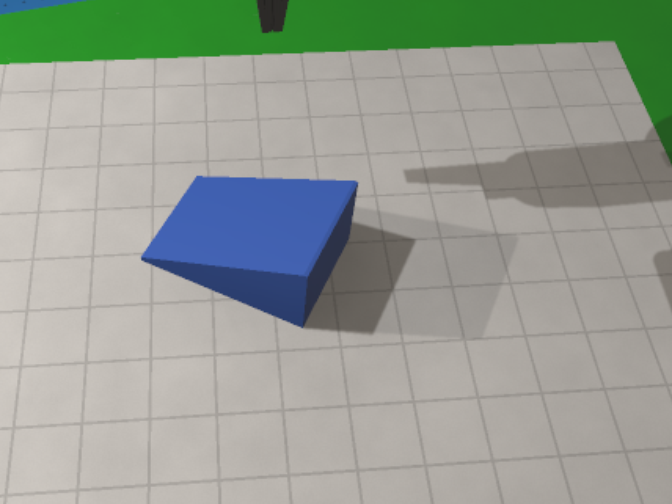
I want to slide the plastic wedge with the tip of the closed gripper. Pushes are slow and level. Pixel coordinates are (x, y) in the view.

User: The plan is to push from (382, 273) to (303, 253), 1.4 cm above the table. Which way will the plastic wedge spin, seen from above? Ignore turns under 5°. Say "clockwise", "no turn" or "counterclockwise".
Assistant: no turn
